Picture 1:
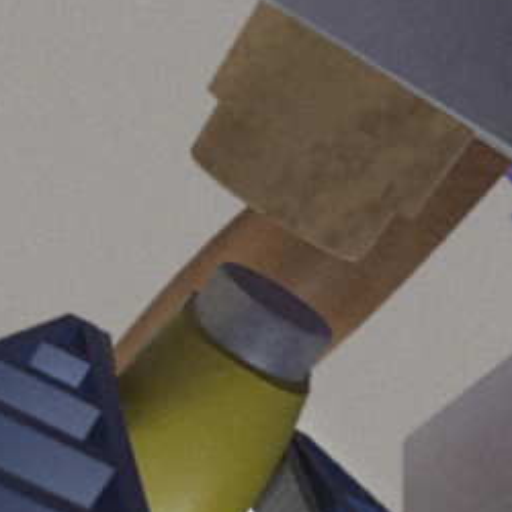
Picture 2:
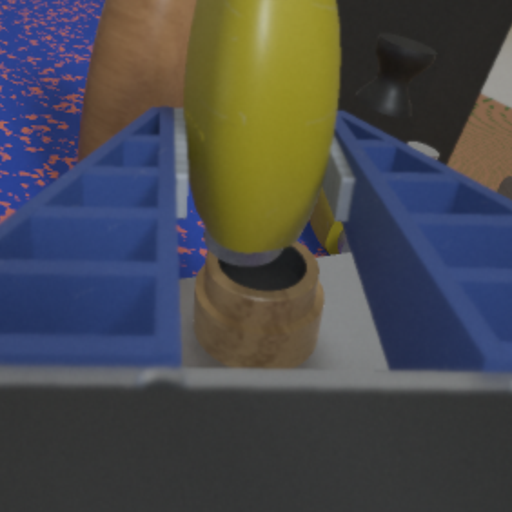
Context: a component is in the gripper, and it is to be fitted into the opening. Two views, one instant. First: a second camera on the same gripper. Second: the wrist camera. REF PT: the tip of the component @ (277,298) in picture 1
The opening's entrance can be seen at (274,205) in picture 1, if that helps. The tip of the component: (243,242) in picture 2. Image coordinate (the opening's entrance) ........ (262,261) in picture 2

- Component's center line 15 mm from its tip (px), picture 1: (210,395)
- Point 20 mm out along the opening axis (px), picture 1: (187,338)
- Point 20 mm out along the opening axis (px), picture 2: (270,183)
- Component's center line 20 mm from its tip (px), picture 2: (251,157)
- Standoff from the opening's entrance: 8.7 mm
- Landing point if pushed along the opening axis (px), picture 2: (240,275)
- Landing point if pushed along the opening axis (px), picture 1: (319,237)
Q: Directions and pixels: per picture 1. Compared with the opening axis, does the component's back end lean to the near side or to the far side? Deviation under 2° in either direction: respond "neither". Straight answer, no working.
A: neither
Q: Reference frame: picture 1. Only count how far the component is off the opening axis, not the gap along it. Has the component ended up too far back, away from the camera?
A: No
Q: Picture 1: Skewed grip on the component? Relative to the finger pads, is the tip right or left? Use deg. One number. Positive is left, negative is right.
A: 0
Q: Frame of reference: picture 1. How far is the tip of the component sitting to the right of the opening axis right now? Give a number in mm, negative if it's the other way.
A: 6.6
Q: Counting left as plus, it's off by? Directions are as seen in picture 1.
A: -6.6 mm
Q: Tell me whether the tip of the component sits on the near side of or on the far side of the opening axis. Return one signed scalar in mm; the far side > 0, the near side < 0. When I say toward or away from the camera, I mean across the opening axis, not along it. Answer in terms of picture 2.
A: -5.7
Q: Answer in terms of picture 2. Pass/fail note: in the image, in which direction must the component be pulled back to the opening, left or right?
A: Right
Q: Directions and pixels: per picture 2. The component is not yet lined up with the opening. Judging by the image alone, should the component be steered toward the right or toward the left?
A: Toward the right
